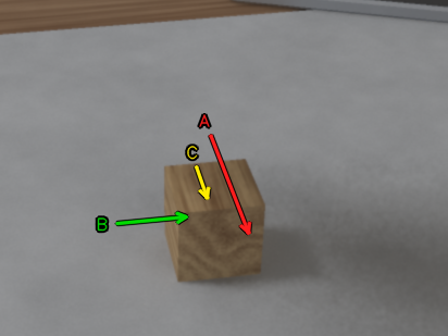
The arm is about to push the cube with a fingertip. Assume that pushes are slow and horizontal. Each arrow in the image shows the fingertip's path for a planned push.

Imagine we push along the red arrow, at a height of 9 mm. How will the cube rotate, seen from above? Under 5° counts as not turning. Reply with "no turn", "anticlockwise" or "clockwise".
clockwise
